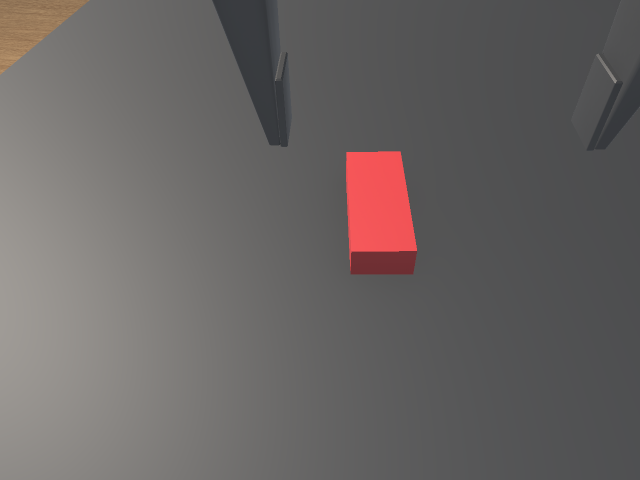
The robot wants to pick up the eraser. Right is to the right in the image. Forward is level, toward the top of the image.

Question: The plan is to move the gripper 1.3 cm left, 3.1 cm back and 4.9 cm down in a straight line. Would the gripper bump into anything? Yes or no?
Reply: Yes
